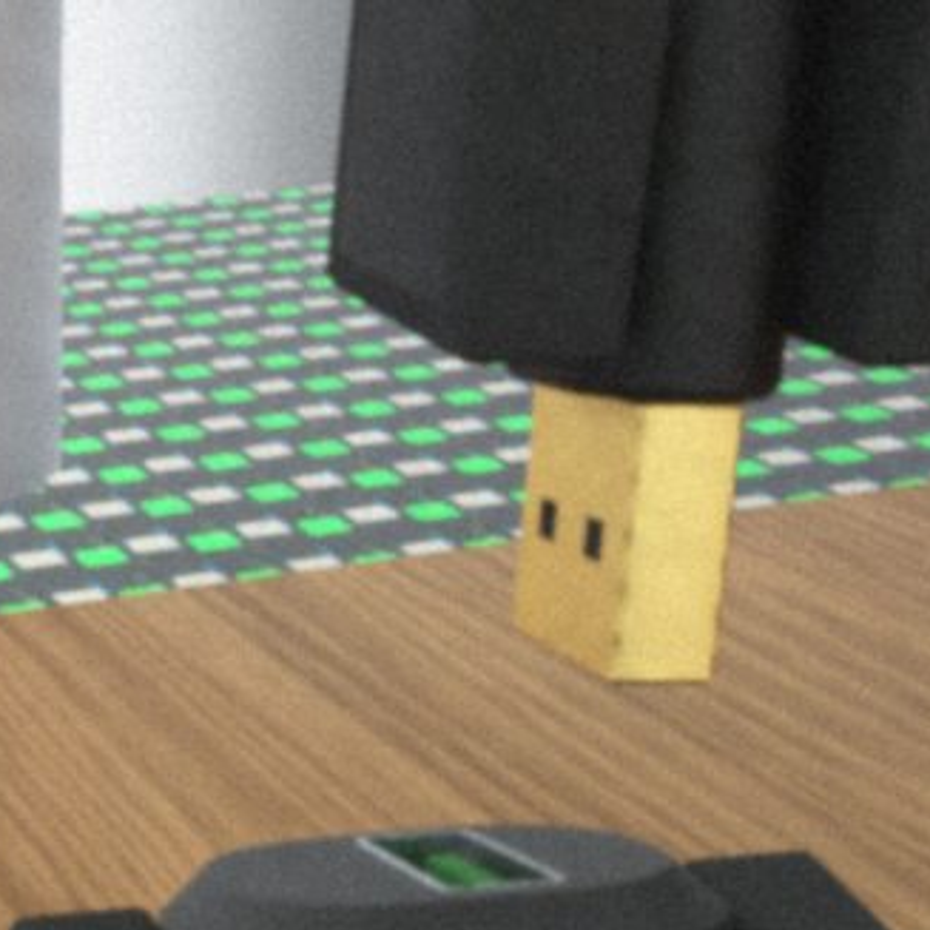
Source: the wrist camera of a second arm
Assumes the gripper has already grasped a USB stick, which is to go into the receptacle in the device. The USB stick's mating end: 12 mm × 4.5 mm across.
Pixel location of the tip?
[606, 655]

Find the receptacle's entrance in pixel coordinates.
[454, 859]

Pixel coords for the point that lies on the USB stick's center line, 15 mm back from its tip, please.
[642, 315]

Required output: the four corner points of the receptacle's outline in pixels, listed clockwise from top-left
[360, 840], [460, 831], [559, 880], [448, 890]

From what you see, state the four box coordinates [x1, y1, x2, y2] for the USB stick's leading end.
[509, 627, 714, 686]

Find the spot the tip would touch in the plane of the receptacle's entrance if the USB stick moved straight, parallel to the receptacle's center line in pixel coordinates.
[611, 833]

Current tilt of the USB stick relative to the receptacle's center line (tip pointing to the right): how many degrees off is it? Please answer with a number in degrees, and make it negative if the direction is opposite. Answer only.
-7

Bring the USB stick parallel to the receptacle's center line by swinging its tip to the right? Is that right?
yes

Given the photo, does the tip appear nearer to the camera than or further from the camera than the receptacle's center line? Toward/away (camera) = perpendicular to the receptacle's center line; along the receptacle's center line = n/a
further

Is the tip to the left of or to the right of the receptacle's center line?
right

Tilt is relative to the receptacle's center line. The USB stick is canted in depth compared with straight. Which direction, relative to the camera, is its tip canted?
Away from the camera

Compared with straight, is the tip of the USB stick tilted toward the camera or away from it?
The tip is tilted 5° away from the camera.

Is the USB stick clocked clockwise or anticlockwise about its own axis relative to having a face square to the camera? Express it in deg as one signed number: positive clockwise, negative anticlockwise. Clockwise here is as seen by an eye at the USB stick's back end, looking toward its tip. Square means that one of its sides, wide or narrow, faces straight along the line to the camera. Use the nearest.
-23
